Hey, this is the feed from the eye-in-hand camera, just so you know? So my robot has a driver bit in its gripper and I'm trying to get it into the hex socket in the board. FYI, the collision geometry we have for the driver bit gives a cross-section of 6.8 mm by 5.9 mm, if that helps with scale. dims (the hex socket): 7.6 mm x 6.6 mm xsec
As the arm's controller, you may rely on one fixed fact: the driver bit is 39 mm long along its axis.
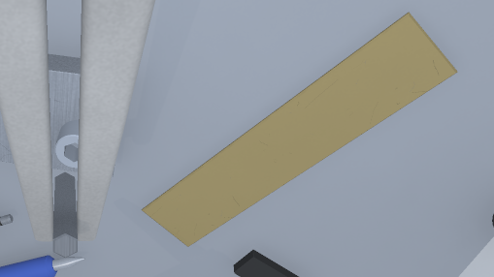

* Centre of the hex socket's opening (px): (74,152)
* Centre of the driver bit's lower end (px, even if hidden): (64,181)
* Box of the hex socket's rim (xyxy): [64, 143, 85, 161]
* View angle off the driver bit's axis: 23°
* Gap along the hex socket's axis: 17.3 mm
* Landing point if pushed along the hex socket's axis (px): (73,149)
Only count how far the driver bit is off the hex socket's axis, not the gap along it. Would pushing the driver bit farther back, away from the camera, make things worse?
No
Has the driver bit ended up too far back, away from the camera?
No
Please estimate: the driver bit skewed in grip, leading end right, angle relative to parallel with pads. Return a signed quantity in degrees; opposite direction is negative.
0
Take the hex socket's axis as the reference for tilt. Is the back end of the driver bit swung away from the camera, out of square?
No
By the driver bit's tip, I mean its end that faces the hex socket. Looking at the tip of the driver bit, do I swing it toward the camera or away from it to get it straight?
Toward
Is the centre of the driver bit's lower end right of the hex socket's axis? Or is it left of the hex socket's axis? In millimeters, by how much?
0.7 mm left
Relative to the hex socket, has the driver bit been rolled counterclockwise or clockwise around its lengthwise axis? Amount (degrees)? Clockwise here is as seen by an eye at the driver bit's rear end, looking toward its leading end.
5° counterclockwise
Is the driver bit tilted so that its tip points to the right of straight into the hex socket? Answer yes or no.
no
